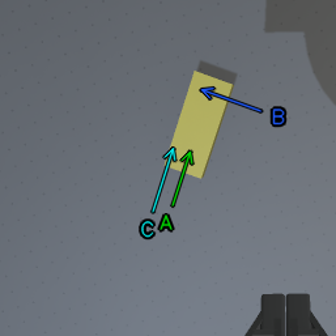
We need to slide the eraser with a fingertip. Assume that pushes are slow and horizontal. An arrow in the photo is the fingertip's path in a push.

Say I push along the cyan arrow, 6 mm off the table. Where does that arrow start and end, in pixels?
From (152, 211) to (173, 148)

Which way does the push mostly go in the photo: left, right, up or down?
up

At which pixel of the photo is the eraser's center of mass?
(199, 125)

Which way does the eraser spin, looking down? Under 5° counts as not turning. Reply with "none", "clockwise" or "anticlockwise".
clockwise
